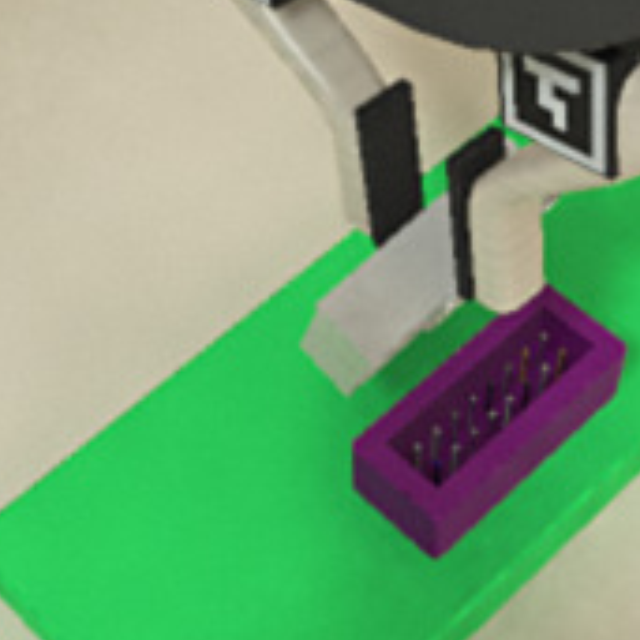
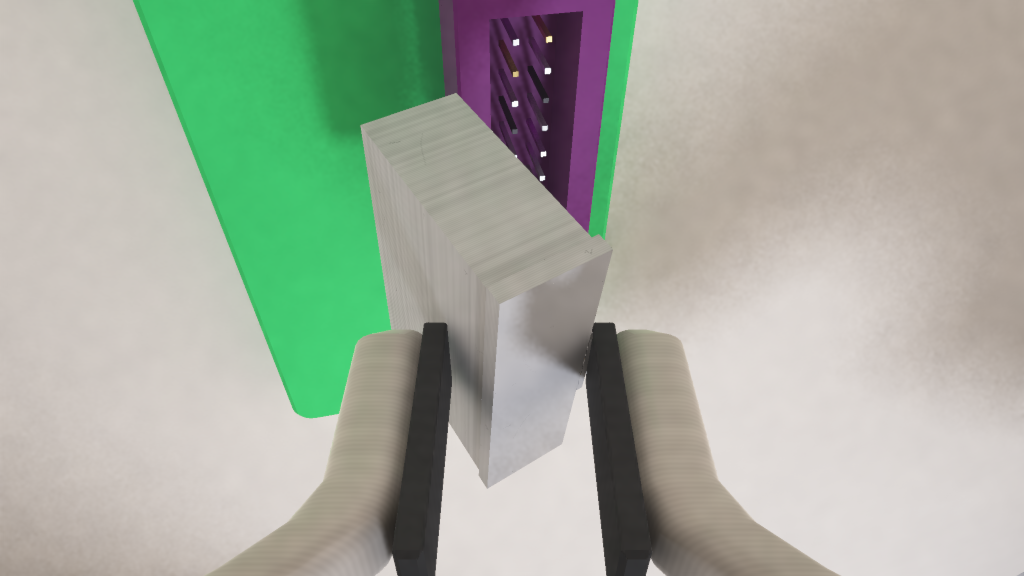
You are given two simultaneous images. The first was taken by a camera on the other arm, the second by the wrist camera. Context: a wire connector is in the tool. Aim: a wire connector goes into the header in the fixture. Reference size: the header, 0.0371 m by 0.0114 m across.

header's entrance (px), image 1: [492, 393]
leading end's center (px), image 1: [407, 296]
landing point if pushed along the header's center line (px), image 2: [407, 175]

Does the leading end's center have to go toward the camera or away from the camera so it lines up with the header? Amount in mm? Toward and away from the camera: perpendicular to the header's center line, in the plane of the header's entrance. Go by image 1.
10 mm toward

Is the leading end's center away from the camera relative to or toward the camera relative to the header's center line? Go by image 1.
away
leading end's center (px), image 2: [418, 229]
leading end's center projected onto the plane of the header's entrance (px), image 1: [406, 336]
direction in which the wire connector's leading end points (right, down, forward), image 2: [-0.54, -0.68, 0.49]
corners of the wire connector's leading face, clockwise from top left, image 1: [299, 345], [466, 199], [512, 248], [347, 397]

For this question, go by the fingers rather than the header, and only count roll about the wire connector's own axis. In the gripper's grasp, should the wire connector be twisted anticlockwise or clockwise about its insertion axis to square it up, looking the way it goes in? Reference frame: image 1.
Anticlockwise

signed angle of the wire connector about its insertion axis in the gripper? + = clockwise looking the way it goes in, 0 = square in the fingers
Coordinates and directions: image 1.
+4°
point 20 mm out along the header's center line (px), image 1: [500, 323]

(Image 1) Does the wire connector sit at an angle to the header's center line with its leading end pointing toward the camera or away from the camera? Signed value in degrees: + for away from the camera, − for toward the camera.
19

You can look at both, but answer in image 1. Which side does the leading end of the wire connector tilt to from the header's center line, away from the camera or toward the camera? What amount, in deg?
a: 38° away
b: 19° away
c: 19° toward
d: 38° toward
b
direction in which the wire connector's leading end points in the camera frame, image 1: [-0.15, 0.23, 0.96]
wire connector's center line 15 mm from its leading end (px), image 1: [426, 270]
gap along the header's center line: 11 mm
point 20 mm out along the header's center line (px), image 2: [572, 244]
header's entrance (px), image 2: [532, 149]

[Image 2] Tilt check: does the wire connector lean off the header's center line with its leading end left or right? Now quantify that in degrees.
18° left
